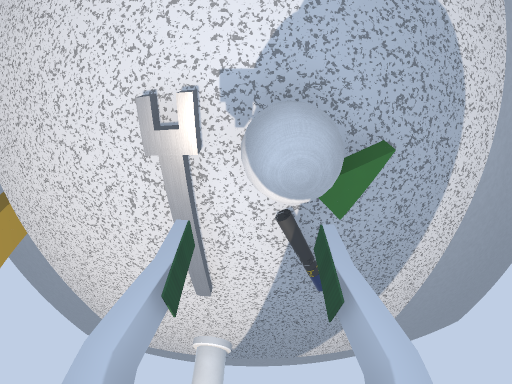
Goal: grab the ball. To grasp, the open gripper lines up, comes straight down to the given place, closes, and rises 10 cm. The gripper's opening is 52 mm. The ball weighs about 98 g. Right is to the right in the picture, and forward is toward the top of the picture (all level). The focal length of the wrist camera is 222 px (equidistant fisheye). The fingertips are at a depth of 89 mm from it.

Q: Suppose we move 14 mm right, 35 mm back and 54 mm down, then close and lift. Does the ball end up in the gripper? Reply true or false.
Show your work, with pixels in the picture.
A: Open fingertips: [239, 217] and [312, 219]
Their height above the table: 50 mm
Way in: clear.
Between the pads: nothing. They close 6 mm to the side of it.
Answer: false
